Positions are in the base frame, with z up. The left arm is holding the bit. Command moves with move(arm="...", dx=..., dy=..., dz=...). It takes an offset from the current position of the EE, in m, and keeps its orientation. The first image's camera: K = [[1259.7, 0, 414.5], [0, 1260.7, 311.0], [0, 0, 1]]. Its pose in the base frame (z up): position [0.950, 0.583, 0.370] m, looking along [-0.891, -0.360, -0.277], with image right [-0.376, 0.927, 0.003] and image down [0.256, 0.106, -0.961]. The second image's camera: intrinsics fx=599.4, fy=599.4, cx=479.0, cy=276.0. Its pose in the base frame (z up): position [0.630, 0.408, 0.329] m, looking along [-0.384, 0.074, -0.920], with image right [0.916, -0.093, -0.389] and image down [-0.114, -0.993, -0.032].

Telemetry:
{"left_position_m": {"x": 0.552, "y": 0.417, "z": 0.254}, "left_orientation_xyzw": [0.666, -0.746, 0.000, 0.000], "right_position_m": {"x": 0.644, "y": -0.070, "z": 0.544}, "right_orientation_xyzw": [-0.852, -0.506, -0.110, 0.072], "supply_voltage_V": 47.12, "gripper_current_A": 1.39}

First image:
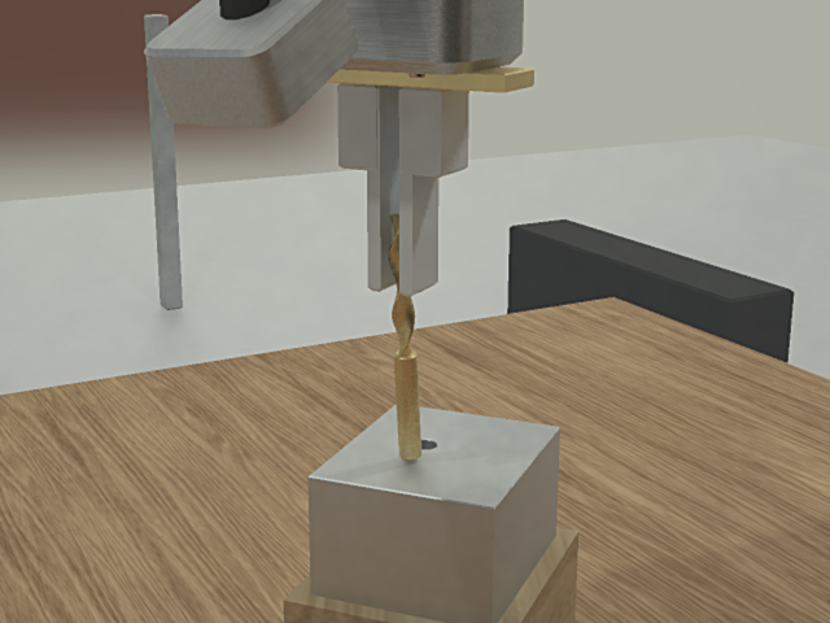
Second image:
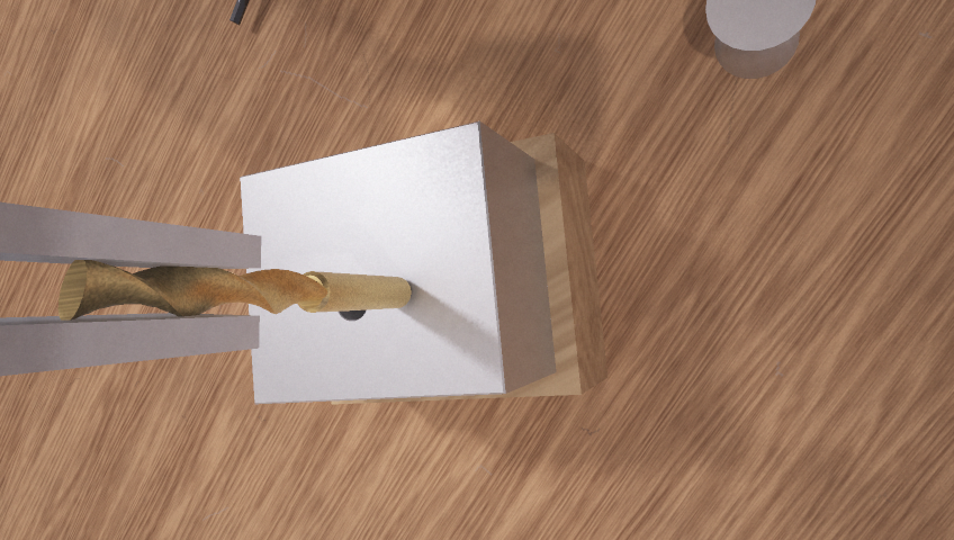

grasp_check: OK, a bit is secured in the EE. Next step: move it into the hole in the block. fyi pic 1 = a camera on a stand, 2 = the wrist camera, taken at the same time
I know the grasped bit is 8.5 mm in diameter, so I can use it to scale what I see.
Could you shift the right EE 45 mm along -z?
move(arm="right", dx=0.000, dy=0.000, dz=-0.045)
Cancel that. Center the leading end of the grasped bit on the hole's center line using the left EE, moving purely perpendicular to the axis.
move(arm="left", dx=-0.016, dy=-0.001, dz=0.000)
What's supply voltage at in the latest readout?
47.12 V
